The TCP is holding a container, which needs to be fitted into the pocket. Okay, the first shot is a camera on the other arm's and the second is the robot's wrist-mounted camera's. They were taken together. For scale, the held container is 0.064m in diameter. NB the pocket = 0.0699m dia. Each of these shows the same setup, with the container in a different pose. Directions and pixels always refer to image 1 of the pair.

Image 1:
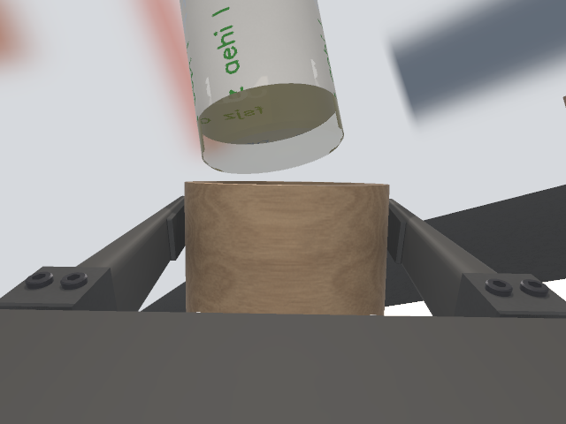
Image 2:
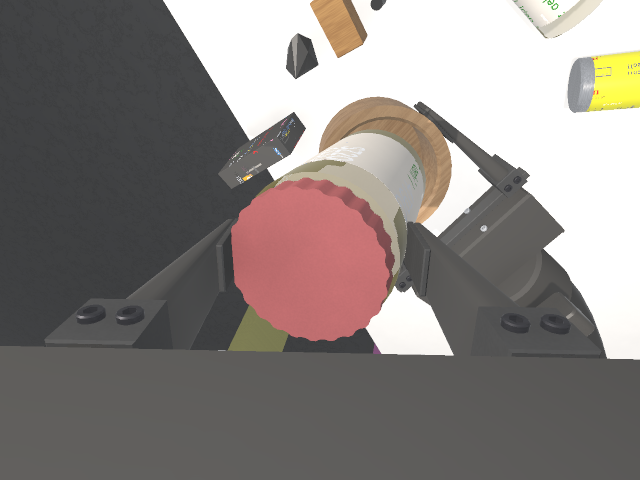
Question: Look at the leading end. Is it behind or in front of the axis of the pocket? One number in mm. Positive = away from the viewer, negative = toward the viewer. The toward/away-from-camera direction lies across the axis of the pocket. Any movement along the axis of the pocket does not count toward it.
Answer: 6.0
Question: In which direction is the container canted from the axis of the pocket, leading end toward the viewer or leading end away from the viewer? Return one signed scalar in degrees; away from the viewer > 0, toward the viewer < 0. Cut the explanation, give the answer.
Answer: -14
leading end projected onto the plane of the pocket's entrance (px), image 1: [274, 182]

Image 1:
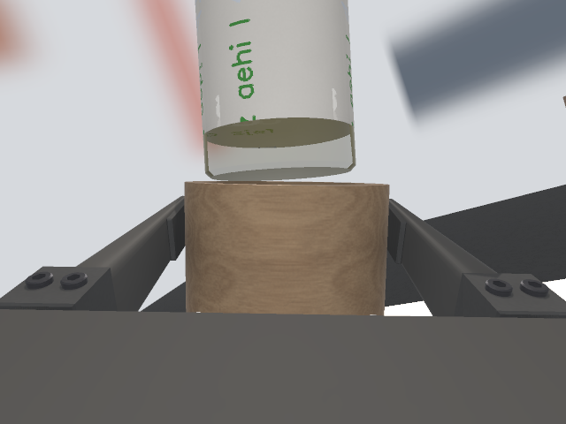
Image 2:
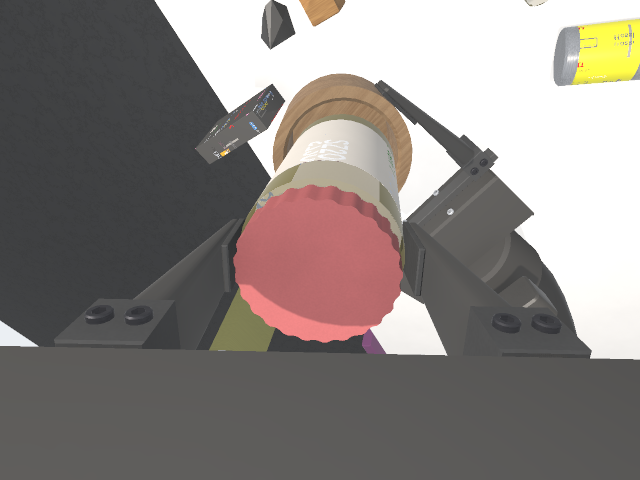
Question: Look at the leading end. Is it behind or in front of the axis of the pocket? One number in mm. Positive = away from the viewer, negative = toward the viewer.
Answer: -2.1
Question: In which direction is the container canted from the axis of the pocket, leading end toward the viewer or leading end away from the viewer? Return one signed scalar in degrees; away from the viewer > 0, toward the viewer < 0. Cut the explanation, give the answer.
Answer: -5
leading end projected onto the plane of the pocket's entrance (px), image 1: [280, 182]

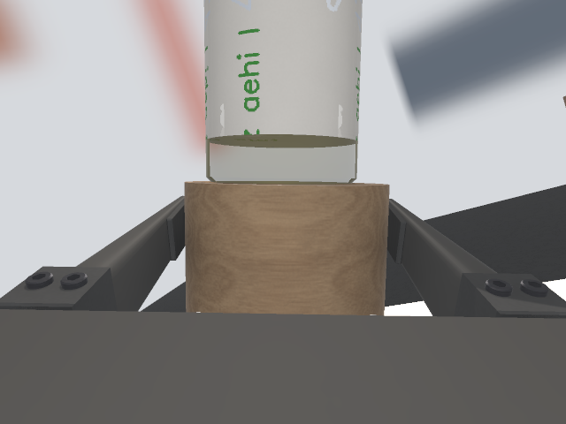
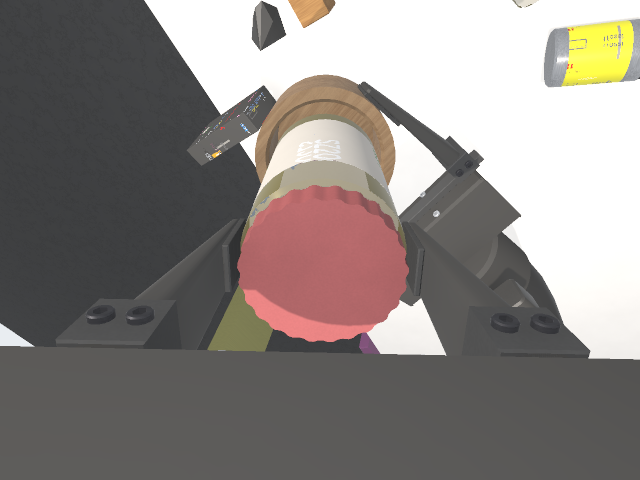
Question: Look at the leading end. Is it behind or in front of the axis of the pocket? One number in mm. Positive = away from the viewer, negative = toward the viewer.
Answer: -1.9
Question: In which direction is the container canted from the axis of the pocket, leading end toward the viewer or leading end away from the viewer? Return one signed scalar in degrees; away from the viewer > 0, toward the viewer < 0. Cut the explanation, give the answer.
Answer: 0
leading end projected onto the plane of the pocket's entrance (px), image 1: [281, 182]
